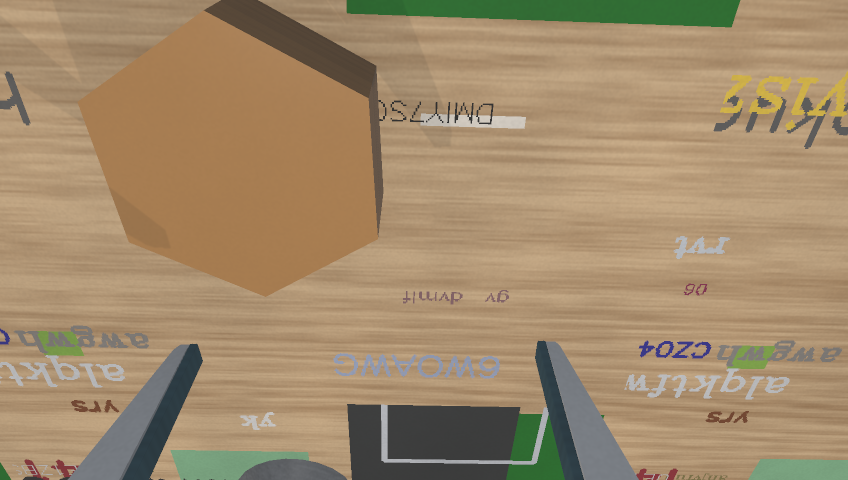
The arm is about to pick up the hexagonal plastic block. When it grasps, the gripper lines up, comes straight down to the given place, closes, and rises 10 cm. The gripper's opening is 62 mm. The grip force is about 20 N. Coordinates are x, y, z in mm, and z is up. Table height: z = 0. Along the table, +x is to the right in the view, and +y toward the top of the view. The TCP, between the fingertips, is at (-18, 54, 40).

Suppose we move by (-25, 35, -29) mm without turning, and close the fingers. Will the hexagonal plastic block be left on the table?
No
